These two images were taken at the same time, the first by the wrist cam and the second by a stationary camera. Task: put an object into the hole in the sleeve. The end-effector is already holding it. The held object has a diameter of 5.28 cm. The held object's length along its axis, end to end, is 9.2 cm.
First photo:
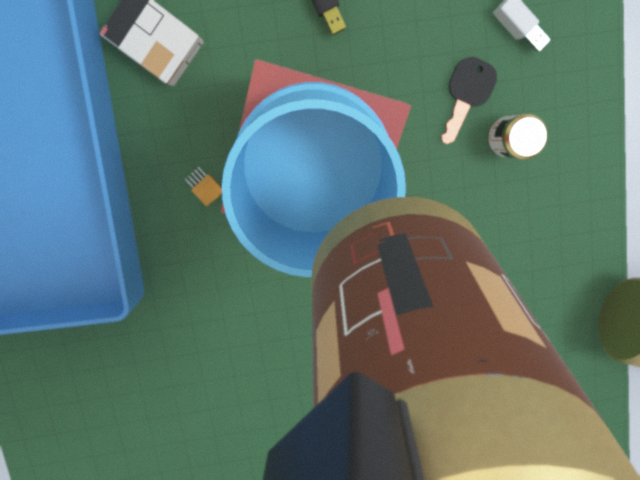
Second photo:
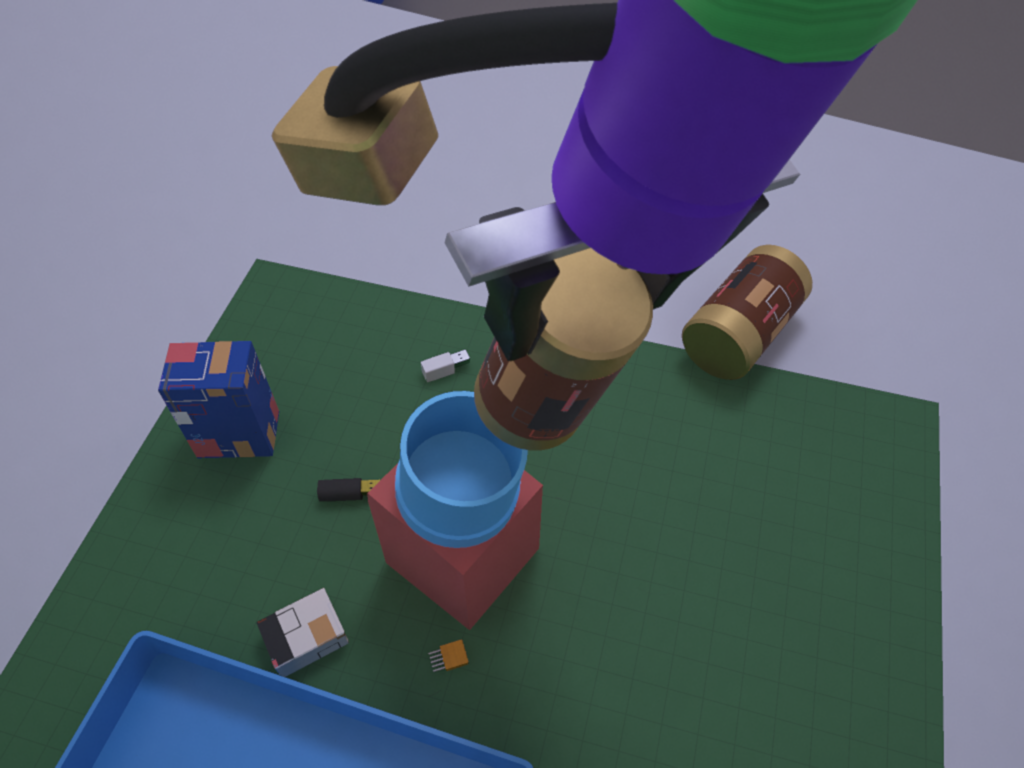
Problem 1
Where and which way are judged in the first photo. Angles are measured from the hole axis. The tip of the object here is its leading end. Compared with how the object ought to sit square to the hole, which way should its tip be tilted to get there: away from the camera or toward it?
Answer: Away from the camera

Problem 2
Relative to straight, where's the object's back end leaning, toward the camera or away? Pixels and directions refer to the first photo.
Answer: It's leaning away from the camera.

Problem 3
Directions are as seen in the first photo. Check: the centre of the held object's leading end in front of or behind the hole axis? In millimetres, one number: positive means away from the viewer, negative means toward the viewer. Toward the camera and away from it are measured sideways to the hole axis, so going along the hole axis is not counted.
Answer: 24.9

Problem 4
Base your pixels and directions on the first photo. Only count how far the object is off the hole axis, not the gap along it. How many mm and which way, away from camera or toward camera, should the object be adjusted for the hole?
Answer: 24.9 mm toward the camera.
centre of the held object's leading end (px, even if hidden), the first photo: (397, 274)
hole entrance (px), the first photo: (314, 194)
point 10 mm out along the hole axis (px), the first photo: (314, 202)
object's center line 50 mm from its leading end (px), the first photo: (433, 392)
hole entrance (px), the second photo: (464, 446)
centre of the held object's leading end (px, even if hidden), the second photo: (528, 399)
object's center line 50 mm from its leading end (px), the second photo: (557, 348)
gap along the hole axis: 22.2 mm
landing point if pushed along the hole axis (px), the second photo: (521, 421)
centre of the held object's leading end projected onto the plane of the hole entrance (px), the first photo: (387, 247)
